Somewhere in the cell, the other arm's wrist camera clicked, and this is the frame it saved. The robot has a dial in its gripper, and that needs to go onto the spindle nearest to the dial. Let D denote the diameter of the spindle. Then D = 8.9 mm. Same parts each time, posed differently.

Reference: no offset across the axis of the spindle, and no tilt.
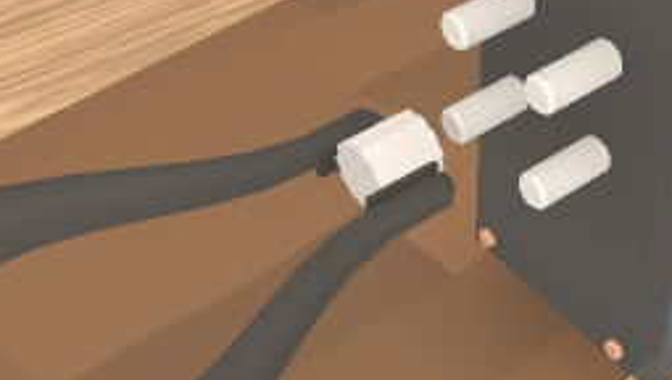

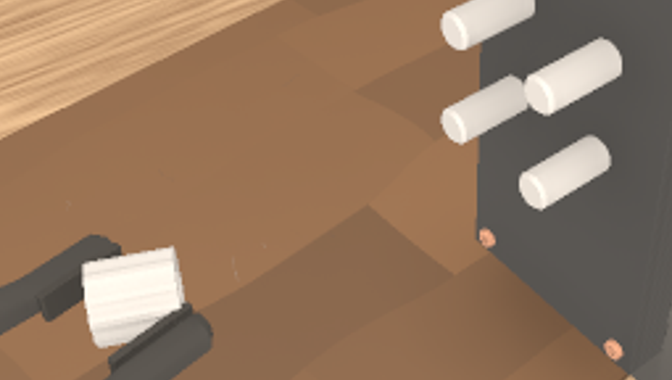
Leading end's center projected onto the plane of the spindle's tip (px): (450, 141)
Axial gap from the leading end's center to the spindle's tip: 69.5 mm

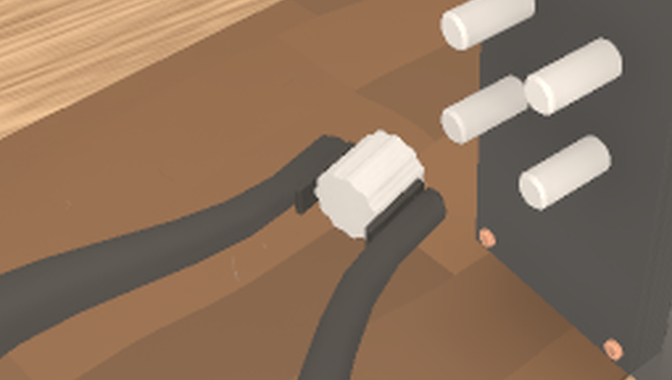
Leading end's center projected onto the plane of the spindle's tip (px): (451, 132)
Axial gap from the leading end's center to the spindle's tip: 16.2 mm
